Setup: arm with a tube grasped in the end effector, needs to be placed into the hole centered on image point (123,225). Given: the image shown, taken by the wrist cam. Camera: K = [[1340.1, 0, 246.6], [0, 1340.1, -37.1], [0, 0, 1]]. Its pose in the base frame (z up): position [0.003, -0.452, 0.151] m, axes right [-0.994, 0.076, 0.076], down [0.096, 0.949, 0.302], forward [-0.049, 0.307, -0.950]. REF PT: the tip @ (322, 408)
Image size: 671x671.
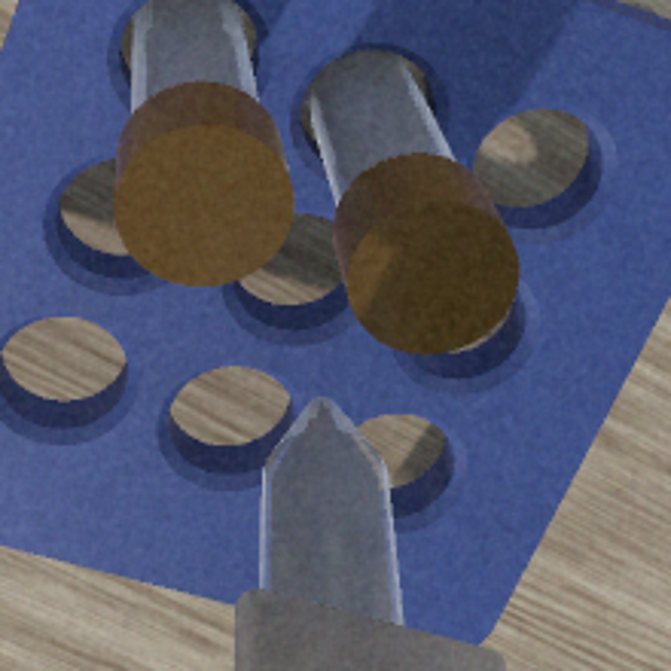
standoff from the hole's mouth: 11.5 mm

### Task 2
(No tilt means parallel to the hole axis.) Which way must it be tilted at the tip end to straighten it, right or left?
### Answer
left

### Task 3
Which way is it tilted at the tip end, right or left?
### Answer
right

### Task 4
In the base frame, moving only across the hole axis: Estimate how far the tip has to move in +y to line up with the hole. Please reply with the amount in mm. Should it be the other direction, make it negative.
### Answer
-16.7

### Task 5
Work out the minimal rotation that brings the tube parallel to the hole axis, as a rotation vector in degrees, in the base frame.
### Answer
[1, -6, 0]

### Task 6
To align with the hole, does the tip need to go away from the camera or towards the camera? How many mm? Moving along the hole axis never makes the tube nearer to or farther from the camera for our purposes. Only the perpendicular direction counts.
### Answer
16.9 mm towards

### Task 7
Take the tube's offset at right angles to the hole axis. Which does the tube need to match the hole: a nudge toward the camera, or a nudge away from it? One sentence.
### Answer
It needs a nudge toward the camera.
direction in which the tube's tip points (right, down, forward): [0.03, -0.33, 0.95]

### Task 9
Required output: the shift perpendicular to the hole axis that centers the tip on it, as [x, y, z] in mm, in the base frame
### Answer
[18.4, -16.7, 0.0]
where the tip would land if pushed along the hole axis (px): (308, 343)
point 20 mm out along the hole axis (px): (121, 333)

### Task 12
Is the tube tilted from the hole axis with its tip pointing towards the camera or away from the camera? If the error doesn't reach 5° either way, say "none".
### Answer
none

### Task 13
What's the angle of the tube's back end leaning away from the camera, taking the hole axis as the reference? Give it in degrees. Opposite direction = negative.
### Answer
1
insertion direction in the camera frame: [-0.08, -0.30, 0.95]

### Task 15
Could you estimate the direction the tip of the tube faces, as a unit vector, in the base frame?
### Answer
[-0.10, -0.02, -0.99]
